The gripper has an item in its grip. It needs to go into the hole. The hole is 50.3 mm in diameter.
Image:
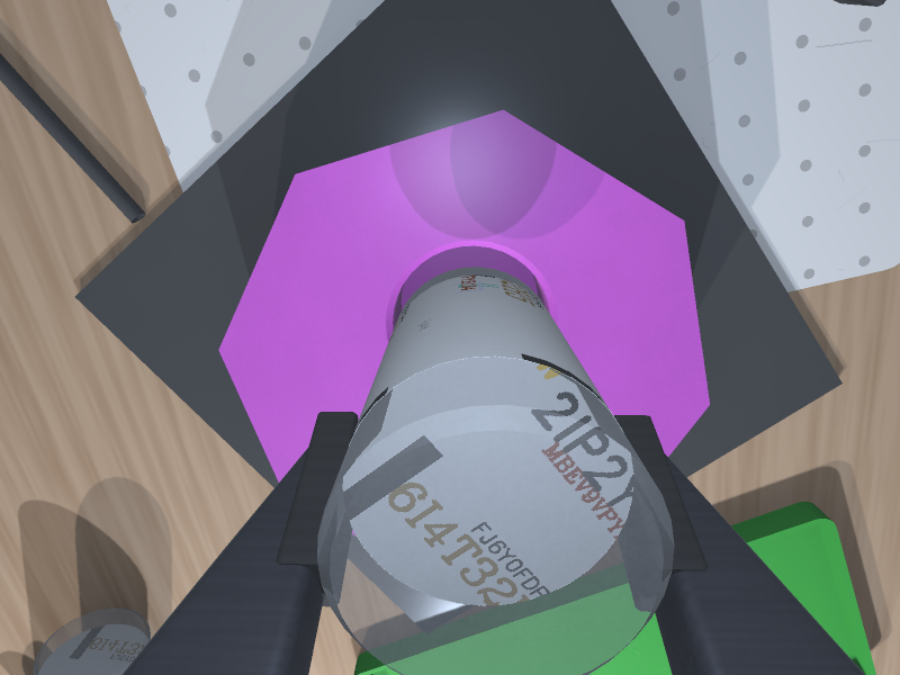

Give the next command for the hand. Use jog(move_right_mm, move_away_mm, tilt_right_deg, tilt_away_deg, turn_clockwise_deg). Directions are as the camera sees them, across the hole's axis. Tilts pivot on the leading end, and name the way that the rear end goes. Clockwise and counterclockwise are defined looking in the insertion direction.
jog(-0.2, 2.0, 0, 0, 0)
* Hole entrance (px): x=471, y=326
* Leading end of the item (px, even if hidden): x=473, y=344
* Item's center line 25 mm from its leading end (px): x=477, y=380
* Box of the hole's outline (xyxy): [392, 247, 551, 399]
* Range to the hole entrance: 16.2 cm
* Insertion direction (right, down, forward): [0.01, -0.32, 0.95]
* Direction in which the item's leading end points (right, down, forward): [0.01, -0.32, 0.95]
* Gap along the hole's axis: 22 mm
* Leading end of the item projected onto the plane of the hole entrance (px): x=471, y=320
